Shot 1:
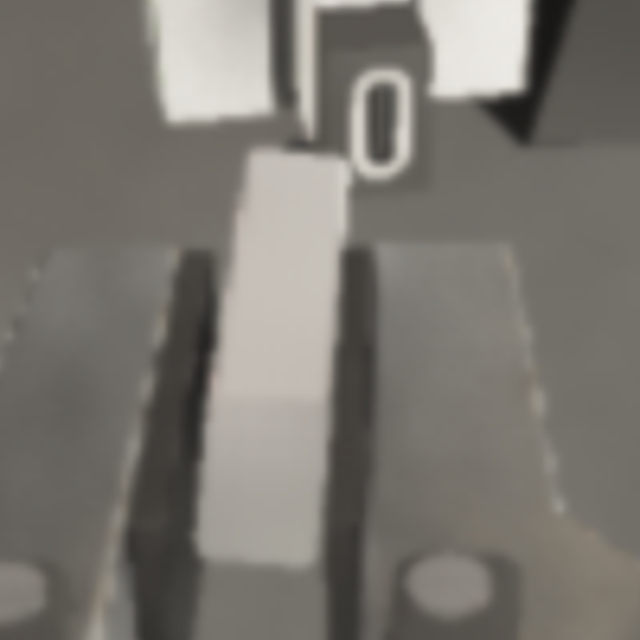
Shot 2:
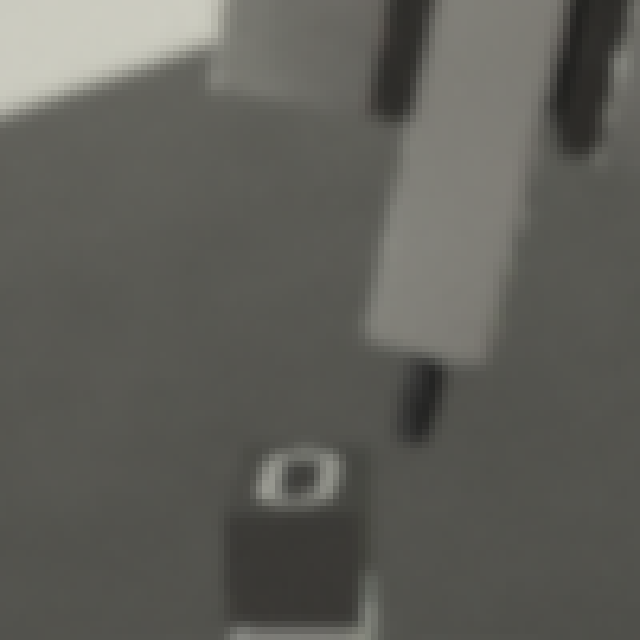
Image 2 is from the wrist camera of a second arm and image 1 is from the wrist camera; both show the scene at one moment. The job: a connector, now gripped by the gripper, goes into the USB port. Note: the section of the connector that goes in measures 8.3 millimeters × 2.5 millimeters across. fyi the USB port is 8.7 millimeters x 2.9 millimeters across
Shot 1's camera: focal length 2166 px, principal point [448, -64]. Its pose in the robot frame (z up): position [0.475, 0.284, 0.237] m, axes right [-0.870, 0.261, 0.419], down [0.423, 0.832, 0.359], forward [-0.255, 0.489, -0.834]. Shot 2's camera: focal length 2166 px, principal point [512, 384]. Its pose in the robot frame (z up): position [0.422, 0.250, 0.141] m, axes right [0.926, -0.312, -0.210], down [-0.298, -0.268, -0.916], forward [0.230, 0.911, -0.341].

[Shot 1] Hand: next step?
Tilt the connector's back end 10° right and 8° farther from the camera, pivoting on its tip. Twist it 6° counterclockwise, as seen from its back end. Move the connector 8.2 mm right and 0.8 mm closer to the camera. Then slide it straight in.
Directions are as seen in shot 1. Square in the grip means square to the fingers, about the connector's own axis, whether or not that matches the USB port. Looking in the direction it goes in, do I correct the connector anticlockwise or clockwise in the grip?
anticlockwise
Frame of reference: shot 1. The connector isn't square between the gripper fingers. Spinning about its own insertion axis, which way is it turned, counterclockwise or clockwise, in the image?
clockwise
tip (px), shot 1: [296, 181]
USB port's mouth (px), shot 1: [381, 123]
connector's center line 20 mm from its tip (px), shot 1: [282, 309]
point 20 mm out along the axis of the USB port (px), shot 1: [431, 261]
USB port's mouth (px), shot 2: [299, 477]
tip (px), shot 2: [415, 421]
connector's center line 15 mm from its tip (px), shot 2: [459, 213]
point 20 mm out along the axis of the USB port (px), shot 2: [291, 181]
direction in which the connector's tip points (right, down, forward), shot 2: [-0.21, 0.91, 0.35]
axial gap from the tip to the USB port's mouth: 2.9 mm
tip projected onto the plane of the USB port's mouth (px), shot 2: [416, 462]
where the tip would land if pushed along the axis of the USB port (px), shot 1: [290, 161]
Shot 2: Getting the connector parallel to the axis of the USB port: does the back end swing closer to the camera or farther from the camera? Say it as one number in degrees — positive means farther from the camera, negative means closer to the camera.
6
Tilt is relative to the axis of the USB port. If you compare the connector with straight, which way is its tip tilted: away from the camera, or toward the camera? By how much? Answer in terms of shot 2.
Away from the camera, 6 degrees
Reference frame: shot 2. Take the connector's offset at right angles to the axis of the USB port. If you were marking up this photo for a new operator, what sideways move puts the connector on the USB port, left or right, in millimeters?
Left, 7.8 mm
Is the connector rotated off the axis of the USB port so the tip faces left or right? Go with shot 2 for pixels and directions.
left
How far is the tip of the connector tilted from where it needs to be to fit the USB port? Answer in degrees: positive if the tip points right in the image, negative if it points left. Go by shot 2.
-12°
